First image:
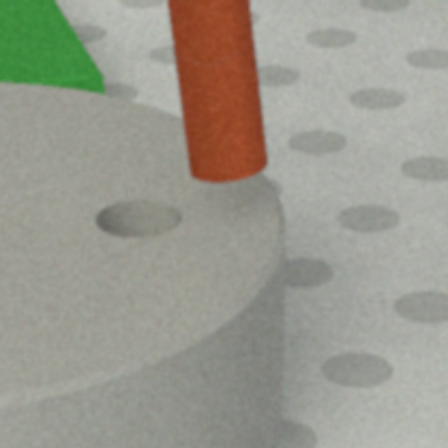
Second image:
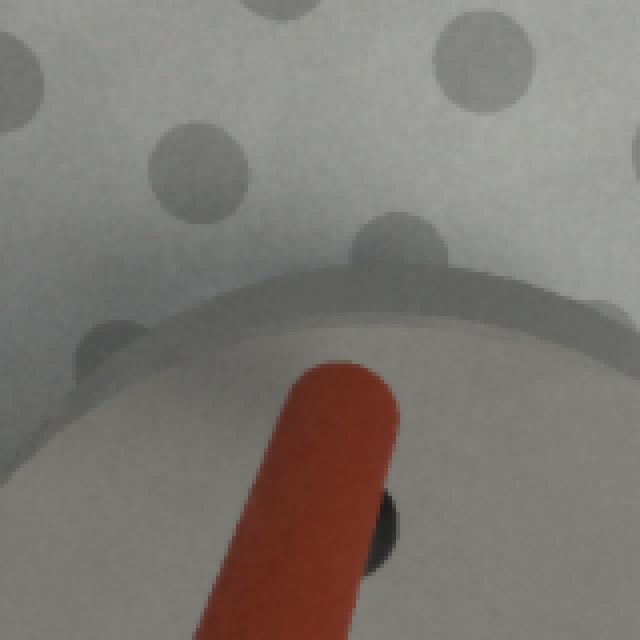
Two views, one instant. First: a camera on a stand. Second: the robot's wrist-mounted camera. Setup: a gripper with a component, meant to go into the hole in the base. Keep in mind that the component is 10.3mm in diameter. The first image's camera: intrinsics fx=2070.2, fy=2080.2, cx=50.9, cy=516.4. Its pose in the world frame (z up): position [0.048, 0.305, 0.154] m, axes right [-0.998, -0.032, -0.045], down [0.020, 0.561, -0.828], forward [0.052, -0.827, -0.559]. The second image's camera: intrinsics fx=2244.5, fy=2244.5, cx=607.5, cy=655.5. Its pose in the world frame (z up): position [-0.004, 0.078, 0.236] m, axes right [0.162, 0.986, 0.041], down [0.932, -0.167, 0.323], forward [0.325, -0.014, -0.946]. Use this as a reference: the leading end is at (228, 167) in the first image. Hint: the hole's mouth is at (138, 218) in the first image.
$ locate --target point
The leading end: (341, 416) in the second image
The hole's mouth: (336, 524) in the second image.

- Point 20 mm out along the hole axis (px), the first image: (135, 77)
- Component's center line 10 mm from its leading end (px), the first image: (219, 93)
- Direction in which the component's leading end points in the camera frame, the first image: [0.16, 0.85, 0.50]
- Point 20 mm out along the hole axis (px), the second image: (319, 586)
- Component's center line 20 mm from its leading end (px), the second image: (315, 500)
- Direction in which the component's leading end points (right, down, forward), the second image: [0.00, -0.44, 0.90]
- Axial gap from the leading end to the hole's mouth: 8.7 mm
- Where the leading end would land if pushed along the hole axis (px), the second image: (348, 395)
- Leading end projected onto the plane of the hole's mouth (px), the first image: (228, 228)

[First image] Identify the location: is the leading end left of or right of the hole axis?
Right

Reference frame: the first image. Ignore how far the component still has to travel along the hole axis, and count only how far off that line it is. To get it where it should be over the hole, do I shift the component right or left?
left

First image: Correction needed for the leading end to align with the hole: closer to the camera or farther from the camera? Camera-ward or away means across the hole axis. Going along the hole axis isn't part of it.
Farther

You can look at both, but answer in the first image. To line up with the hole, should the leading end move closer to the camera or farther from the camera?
Farther

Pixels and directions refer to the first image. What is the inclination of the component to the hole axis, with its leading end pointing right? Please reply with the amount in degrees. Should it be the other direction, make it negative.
7

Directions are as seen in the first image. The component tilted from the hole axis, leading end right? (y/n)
Yes

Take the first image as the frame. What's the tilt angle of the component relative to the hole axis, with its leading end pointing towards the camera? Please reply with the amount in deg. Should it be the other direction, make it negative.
3
